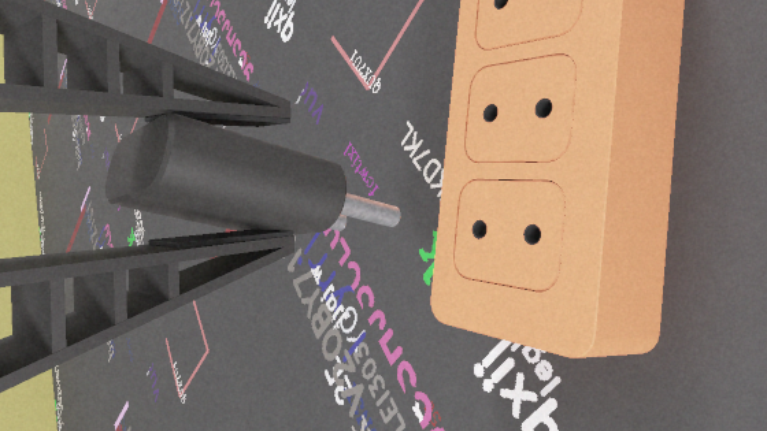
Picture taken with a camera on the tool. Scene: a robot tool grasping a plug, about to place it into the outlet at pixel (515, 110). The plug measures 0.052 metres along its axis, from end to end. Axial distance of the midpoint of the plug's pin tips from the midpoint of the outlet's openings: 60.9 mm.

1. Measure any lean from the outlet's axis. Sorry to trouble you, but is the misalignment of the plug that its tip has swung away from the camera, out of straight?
No
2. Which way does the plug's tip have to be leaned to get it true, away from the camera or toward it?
Away
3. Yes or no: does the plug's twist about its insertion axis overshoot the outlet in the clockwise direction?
No
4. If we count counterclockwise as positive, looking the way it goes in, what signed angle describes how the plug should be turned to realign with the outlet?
-6°
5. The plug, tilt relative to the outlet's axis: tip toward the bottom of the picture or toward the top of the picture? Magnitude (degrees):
down, 6°
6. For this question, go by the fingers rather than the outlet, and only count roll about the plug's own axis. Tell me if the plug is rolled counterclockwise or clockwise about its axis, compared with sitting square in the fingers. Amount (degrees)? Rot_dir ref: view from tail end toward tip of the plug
counterclockwise, 6°
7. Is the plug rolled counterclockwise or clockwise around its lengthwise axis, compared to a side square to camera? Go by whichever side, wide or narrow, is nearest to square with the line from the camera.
counterclockwise
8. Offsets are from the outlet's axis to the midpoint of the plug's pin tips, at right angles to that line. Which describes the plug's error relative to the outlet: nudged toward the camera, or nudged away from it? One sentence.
It's nudged toward the camera.
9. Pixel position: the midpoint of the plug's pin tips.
(367, 219)
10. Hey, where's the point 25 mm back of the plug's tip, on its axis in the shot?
(266, 194)
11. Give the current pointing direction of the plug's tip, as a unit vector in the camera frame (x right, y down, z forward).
[0.82, 0.24, 0.53]
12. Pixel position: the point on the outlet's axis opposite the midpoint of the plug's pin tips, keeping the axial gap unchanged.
(352, 61)
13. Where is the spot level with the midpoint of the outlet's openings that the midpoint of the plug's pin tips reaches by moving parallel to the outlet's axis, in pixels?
(539, 240)
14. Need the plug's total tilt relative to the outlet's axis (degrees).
7°
